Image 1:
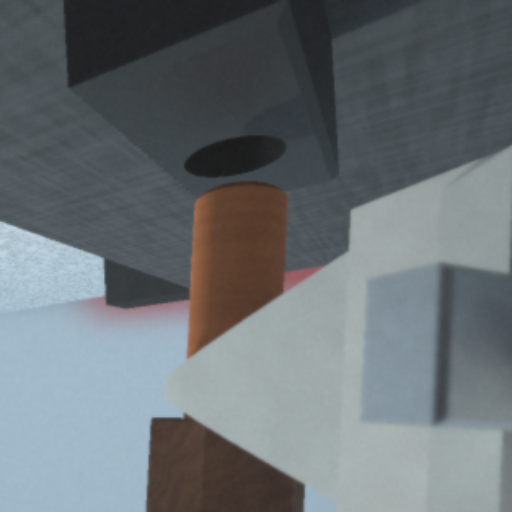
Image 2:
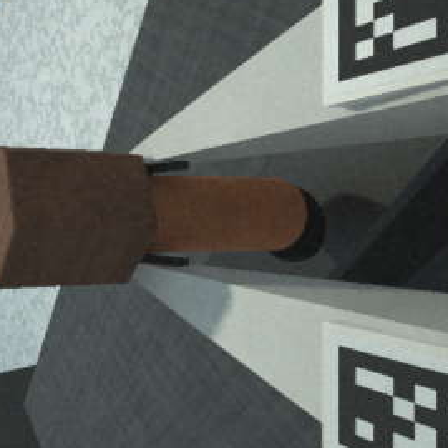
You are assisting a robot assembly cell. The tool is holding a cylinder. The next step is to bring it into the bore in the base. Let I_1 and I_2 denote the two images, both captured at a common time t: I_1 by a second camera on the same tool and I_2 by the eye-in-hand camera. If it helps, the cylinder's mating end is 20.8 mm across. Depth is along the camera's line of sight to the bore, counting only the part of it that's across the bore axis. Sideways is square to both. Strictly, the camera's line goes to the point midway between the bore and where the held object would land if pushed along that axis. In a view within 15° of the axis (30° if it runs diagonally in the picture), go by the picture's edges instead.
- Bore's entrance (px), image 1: (233, 158)
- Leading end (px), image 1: (240, 196)
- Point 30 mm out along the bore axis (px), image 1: (240, 276)
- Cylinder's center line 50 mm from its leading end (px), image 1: (229, 407)
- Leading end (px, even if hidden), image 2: (277, 213)
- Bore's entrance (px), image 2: (287, 223)
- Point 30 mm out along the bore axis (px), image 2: (210, 235)
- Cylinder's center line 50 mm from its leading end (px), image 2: (127, 213)
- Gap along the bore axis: 12.7 mm
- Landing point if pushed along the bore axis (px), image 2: (310, 208)
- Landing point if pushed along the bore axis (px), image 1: (237, 142)
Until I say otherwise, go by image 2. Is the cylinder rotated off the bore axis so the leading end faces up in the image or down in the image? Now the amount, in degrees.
Down, 6.6 degrees
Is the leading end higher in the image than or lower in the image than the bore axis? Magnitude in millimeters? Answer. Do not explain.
Higher, 3.4 mm
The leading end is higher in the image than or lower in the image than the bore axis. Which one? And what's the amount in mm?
Higher, 3.4 mm
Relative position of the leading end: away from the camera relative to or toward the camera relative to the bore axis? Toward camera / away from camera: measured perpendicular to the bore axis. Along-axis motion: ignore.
Toward
